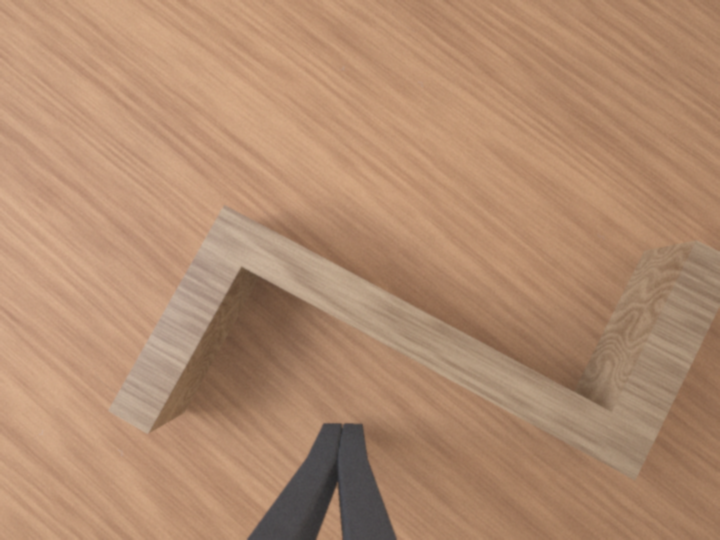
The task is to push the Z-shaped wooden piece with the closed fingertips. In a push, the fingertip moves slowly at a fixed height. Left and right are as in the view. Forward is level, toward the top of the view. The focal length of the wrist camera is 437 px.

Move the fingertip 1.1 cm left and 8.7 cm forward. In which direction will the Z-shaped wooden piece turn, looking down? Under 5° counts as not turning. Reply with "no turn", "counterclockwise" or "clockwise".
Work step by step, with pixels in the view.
The push goes from (342, 436) to (312, 182).
In the view, it goes mostly up.
The center of mass is at (417, 334).
The push's line passes left of the center of mass.
Pushing up, left of the center of mass, turns it clockwise.
Answer: clockwise
